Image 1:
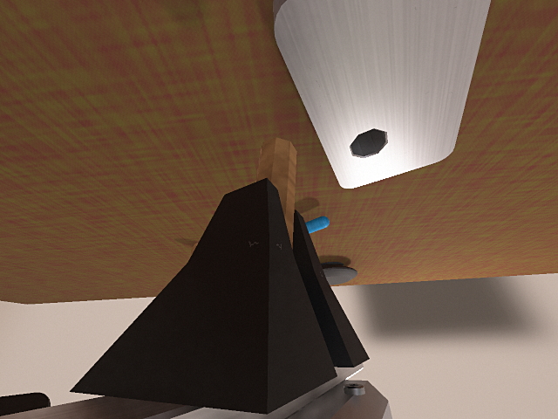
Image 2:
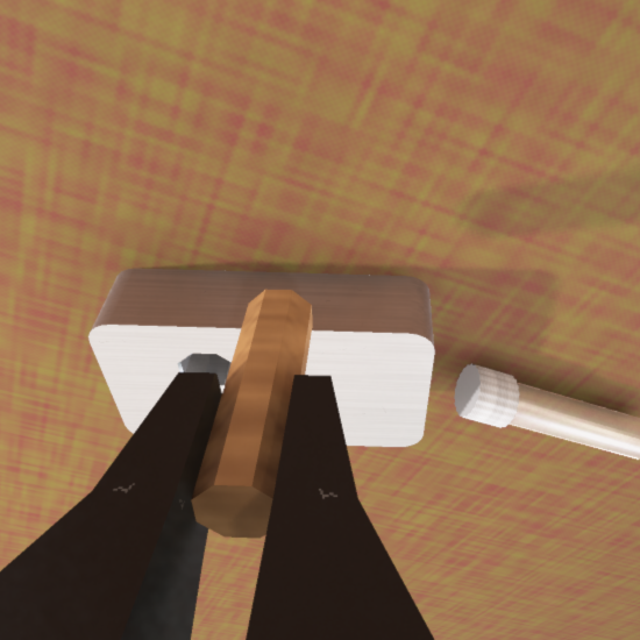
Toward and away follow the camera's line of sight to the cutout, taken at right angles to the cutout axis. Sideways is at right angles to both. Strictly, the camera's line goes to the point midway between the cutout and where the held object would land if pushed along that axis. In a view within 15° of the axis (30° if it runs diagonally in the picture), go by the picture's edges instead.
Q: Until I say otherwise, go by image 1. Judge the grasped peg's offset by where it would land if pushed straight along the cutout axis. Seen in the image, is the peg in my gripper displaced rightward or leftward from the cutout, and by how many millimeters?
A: Leftward, 35.7 mm

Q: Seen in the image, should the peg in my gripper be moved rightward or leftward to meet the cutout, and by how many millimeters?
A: Rightward, 35.7 mm

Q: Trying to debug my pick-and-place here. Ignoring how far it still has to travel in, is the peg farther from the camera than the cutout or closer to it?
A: Closer

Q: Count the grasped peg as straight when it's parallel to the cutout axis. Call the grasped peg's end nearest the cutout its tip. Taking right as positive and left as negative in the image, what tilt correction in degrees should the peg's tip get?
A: -7.2°
